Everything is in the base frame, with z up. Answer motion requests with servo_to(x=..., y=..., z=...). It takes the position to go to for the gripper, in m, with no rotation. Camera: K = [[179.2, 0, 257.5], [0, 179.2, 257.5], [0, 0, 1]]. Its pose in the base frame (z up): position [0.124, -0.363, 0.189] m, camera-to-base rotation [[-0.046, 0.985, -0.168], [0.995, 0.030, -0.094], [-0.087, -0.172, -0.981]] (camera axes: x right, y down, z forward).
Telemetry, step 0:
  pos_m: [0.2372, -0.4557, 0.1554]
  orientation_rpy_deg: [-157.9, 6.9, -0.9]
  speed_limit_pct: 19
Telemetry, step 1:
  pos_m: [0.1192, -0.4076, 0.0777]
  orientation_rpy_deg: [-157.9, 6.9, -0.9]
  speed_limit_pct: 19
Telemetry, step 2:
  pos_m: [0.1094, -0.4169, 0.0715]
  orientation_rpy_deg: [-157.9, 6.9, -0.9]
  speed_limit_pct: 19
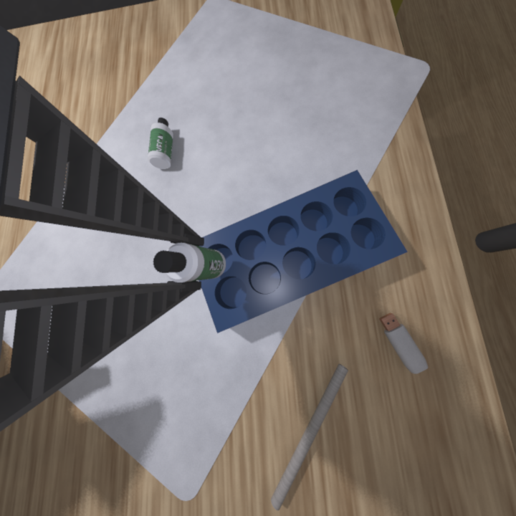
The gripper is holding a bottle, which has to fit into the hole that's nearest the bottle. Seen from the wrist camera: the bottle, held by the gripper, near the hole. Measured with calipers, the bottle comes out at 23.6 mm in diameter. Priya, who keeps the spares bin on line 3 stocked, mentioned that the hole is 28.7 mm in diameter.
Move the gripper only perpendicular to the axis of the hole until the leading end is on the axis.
servo_to(x=0.1024, y=-0.4186, z=0.0715)
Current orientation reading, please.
[-157.9, 6.9, -0.9]
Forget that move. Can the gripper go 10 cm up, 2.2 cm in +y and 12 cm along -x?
servo_to(x=-0.0106, y=-0.3949, z=0.1715)
